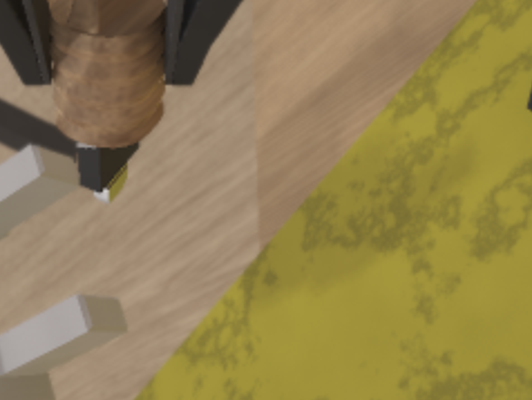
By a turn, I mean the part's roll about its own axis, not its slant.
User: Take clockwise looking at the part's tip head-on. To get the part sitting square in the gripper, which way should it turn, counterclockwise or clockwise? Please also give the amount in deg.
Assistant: 29° clockwise
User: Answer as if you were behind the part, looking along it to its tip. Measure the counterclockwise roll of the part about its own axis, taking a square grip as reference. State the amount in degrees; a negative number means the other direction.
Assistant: -29
